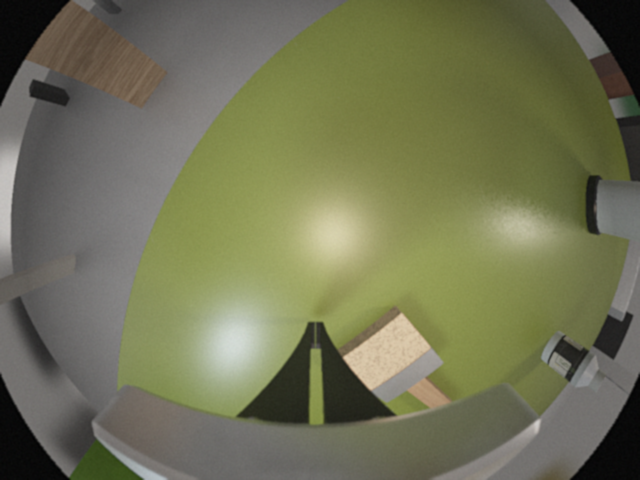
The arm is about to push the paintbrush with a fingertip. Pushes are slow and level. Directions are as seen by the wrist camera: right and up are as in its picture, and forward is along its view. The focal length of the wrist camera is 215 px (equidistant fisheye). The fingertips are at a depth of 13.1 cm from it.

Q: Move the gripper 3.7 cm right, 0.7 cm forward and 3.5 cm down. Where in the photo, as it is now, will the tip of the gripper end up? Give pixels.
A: [367, 361]

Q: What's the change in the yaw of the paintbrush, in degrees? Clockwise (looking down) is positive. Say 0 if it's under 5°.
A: 0
